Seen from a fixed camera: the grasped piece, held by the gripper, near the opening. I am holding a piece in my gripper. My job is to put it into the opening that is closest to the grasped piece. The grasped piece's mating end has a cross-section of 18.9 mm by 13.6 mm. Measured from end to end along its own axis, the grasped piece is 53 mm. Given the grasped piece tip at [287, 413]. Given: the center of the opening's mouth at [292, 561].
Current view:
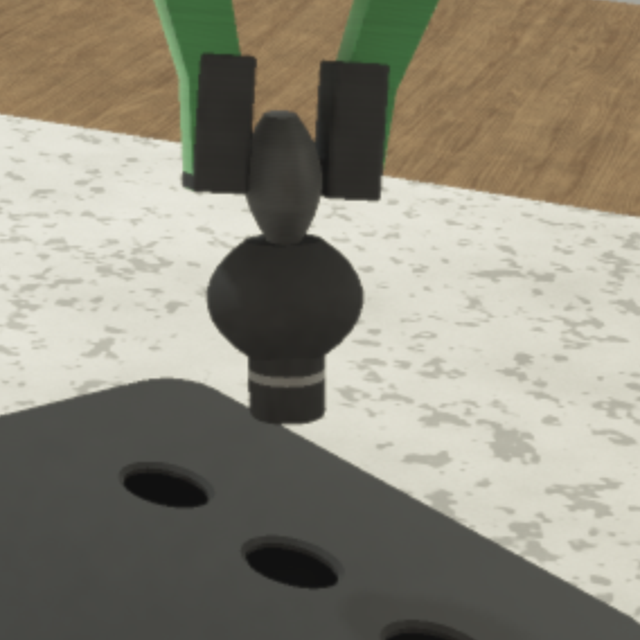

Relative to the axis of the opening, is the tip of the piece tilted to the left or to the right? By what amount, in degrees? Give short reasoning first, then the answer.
Tip at [287, 413]
50 mm back along its center line: [280, 132]
If it were straight, that would be at [310, 143]
The difference has a component of 31.1 px to the left
At about 5.82 px/mm, that's 31.1 / 5.82 = 5.3 mm
Its top leans asin(5.3 / 50) = 6° that way, so its tip points to the right
=> 6° right

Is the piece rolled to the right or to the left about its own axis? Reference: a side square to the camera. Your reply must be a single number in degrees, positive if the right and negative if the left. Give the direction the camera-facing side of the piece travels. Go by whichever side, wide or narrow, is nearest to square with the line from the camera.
7

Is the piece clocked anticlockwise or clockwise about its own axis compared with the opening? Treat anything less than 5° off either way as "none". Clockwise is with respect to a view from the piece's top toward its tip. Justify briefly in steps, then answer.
Across its tip, its midline runs from [251, 414] to [323, 411]
Matched to the opening, that would run from [260, 419] to [314, 407]
So it's rolled about 34° clockwise
=> Clockwise

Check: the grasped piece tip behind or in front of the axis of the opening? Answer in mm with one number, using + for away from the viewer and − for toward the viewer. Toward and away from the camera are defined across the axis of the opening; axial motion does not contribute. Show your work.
Tip at [287, 413], opening at [292, 561]
Gap along the axis ≈ 29.8 mm
Pushed straight in, it lands at [274, 564]
Its miss has a component of 4.3 px toward the viewer
Scale that way ≈ 2.55 px/mm
Offset = 4.3 / 2.55 = 1.7 mm
=> -1.7

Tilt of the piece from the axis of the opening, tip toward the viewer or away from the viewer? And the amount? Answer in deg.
10° toward

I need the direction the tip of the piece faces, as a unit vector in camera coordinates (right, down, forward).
[0.03, 0.99, 0.13]

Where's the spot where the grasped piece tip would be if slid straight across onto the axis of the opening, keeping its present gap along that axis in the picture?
[305, 411]
